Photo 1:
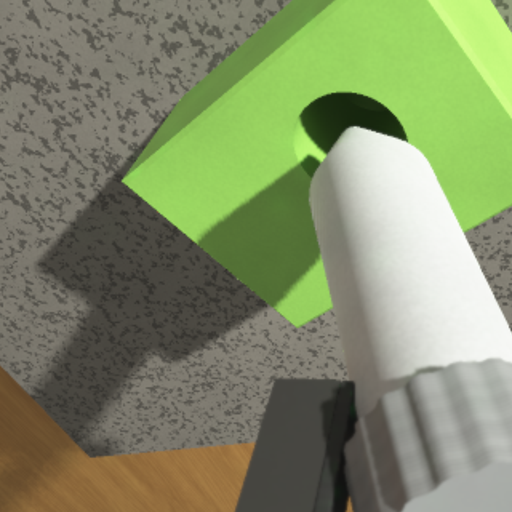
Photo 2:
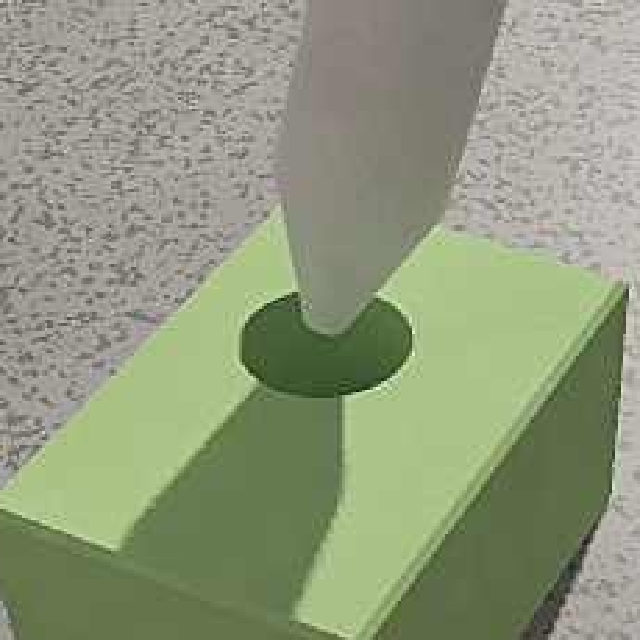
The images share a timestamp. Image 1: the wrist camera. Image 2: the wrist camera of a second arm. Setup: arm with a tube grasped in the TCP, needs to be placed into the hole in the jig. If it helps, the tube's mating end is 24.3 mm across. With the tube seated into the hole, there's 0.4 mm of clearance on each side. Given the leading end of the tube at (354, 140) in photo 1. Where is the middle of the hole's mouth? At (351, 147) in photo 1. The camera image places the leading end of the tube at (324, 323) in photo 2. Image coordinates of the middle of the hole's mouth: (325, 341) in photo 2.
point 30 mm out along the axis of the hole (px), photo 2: (310, 152)
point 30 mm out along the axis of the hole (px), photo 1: (327, 229)
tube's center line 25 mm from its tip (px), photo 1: (376, 204)
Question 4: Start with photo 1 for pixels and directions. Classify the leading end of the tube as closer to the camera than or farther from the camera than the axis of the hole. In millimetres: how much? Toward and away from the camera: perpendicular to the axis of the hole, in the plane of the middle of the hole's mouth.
2.6 mm closer
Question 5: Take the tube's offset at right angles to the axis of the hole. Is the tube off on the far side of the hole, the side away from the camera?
No
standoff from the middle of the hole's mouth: 1.1 mm
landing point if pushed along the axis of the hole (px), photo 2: (325, 329)
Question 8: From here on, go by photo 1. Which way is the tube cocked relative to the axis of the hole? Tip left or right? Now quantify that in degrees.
17 degrees left
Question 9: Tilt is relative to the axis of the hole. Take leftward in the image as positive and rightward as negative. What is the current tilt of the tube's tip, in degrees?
17°
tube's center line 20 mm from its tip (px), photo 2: (357, 195)
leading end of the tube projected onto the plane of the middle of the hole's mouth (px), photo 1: (355, 137)
